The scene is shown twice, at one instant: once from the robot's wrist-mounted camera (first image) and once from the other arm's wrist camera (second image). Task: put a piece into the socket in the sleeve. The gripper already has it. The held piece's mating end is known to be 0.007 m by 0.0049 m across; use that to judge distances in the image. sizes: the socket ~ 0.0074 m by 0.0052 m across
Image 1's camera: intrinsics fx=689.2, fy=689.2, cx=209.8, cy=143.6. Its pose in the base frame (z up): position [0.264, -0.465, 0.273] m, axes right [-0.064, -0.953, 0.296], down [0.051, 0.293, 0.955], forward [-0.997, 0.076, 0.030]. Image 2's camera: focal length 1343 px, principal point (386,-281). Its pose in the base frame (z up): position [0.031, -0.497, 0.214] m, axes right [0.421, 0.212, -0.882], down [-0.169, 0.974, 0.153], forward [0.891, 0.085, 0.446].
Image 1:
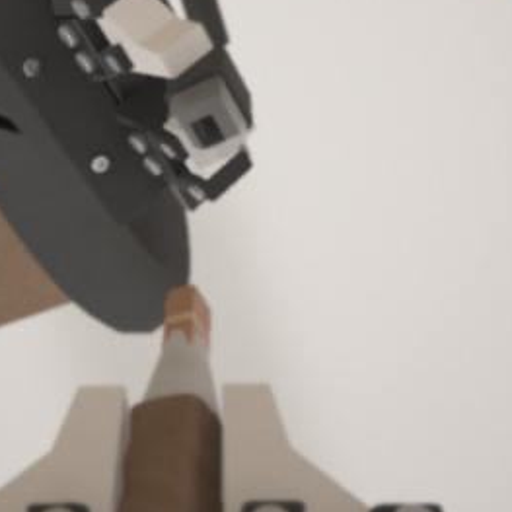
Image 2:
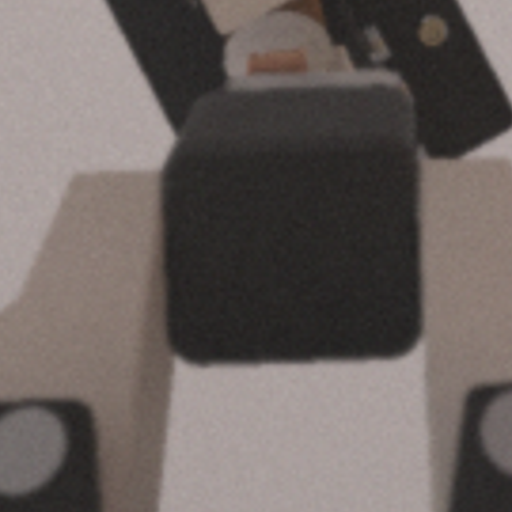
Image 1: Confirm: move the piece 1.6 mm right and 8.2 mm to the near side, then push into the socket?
No. Tilt the piece's rear end 6° to the near side, pivoting on its tip. Turn it 4° counterclockwise, as seen from its rear end. Then make that move, and push it straight in.

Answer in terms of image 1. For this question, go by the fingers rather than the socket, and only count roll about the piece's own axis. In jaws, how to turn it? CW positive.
+22°

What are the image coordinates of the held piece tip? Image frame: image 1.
(190,300)

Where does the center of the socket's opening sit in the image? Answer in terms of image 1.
(208,132)

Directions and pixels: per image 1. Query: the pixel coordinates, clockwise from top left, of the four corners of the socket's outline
(188,123), (211,113), (227,141), (205,151)

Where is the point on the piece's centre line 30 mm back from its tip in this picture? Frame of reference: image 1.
(175,485)

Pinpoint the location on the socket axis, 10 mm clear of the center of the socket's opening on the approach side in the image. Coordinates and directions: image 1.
(207,158)

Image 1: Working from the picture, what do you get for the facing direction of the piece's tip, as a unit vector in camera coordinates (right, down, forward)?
[0.04, -0.59, 0.81]

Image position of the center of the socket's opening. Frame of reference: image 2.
(311,144)

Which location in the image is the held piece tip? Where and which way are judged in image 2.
(278,86)

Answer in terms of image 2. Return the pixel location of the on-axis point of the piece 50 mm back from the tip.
(278,24)

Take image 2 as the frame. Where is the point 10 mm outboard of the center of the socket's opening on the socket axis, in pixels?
(318,110)

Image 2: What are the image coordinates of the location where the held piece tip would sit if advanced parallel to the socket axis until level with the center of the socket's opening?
(239,213)

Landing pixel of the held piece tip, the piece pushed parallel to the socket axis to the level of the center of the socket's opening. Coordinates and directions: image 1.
(198,166)
